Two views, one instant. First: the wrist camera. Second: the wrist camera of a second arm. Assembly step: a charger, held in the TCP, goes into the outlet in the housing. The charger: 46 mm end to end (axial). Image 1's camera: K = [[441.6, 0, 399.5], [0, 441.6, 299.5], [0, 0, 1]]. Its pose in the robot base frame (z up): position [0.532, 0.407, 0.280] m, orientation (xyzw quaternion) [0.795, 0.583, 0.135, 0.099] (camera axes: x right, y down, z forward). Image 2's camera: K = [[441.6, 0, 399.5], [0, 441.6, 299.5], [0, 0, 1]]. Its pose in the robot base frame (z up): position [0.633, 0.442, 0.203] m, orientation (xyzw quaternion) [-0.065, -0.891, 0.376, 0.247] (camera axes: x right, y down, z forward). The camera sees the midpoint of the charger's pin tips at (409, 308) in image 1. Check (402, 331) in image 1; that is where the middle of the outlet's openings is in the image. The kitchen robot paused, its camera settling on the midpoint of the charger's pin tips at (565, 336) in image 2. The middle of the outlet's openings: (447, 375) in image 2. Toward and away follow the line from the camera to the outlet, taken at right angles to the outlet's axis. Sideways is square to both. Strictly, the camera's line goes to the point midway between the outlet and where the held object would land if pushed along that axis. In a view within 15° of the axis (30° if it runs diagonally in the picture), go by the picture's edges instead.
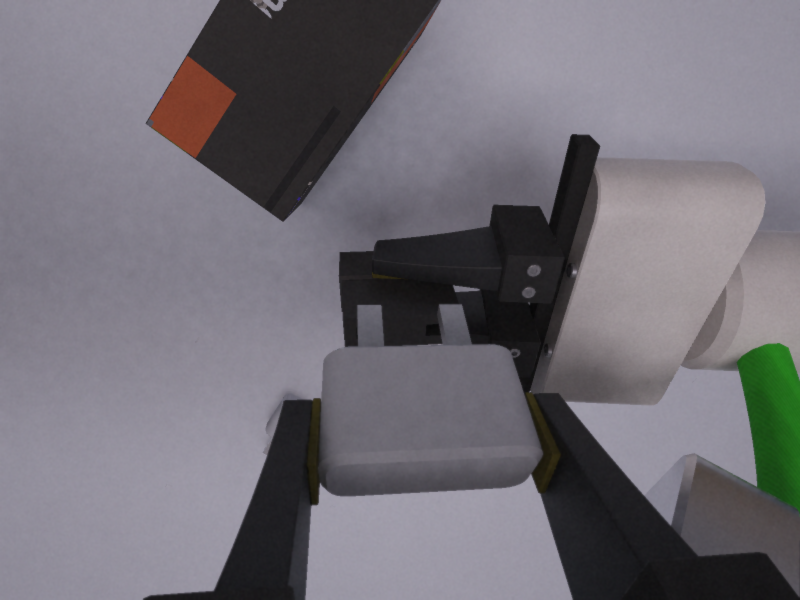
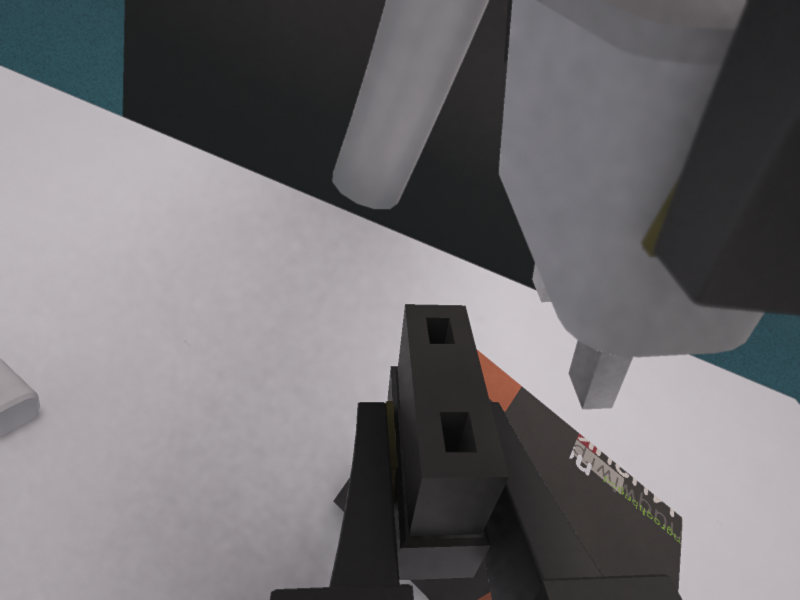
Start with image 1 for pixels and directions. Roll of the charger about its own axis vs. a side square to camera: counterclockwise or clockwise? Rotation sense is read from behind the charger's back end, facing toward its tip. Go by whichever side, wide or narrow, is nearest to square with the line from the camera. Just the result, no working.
clockwise

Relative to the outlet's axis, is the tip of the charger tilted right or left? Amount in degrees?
right, 1°

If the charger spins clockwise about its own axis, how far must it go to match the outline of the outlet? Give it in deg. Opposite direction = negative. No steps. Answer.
-3

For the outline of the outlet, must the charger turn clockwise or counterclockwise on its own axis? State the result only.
counterclockwise

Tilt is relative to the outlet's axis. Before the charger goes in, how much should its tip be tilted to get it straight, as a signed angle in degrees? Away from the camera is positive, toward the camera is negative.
+8°

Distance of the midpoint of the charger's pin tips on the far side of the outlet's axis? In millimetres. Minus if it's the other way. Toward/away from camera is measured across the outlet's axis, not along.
-17.2

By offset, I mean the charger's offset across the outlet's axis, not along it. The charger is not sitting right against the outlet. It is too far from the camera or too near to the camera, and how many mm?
Too near to the camera, by 17.2 mm.
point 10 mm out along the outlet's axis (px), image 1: (405, 353)
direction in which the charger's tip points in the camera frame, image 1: [-0.08, -0.71, 0.70]
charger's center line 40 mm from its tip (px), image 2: (635, 58)
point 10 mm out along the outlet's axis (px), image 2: (457, 334)
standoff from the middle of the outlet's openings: 10.6 mm
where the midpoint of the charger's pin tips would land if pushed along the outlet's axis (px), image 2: (546, 378)
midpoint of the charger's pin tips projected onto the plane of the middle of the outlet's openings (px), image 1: (405, 286)

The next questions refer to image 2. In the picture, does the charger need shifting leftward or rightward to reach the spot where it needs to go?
It needs shifting leftward.

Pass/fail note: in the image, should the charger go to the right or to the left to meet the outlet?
To the left
